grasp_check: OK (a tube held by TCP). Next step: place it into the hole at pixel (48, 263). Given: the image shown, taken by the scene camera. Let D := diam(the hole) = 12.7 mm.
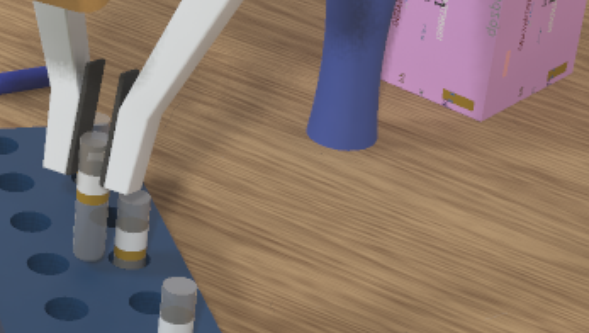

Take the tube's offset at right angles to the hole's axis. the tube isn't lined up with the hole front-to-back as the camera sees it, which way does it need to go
forward, toward the camera

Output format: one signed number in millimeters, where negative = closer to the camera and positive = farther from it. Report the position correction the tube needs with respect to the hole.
-1.6

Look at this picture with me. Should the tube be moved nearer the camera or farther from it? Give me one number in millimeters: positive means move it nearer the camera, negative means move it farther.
+1.6 mm

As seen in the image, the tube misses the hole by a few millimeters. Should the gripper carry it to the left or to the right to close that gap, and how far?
To the left, 11.7 mm

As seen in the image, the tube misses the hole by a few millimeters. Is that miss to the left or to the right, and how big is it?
To the right, 11.7 mm
